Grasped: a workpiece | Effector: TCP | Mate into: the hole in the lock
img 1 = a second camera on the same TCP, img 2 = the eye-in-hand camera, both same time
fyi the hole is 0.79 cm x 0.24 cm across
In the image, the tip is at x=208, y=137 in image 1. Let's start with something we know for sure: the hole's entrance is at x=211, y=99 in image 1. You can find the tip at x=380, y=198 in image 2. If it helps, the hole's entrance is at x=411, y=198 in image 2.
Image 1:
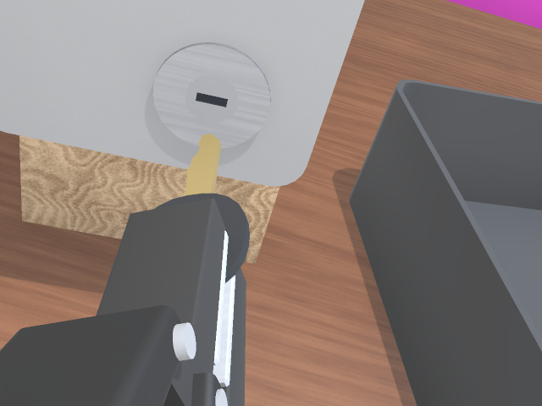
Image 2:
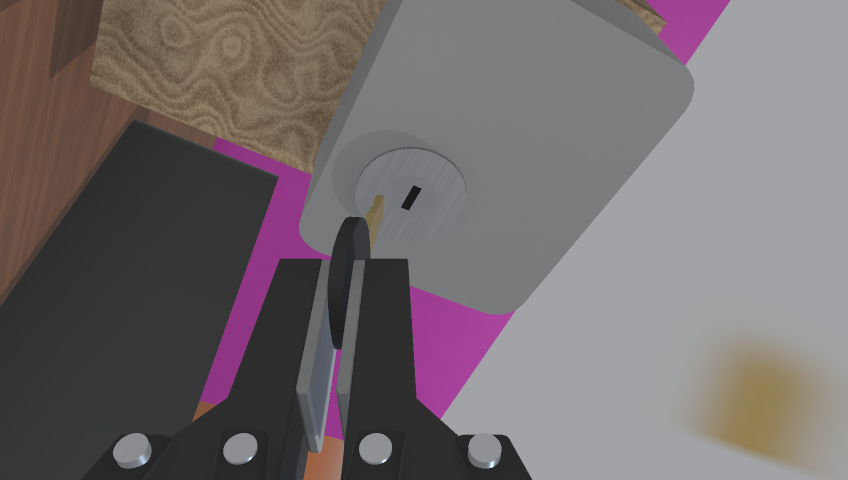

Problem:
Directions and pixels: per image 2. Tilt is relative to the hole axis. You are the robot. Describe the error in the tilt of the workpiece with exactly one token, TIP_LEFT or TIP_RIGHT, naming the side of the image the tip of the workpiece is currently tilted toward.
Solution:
TIP_RIGHT
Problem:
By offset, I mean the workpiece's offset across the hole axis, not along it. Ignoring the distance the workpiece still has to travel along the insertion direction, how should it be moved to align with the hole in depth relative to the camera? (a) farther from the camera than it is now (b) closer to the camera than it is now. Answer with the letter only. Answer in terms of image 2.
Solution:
a
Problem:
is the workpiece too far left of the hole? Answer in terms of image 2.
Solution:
yes
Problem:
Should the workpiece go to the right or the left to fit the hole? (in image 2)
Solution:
It should go to the right.
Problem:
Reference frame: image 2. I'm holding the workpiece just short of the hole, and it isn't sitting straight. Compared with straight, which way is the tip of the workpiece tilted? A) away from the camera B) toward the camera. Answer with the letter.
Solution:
A
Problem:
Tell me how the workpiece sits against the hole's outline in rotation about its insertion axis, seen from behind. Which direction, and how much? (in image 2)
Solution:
Counterclockwise, 27 degrees
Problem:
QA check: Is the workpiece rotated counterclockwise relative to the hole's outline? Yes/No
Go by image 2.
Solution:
Yes
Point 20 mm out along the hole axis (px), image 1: x=203, y=143
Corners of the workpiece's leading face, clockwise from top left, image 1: x=202, y=134, x=211, y=133, x=213, y=139, x=205, y=140
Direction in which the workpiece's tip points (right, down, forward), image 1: [0.05, -0.73, 0.69]
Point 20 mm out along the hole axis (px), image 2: x=410, y=244
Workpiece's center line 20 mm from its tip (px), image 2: x=365, y=242
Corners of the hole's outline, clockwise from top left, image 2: x=413, y=185, x=421, y=188, x=408, y=210, x=400, y=207
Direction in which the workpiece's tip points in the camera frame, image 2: [0.12, -0.56, 0.82]
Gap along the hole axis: 5 mm
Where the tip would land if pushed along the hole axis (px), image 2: x=381, y=189
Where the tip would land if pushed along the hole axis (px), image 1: x=209, y=127
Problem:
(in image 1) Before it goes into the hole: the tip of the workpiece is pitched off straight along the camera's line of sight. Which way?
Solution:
Toward the lens
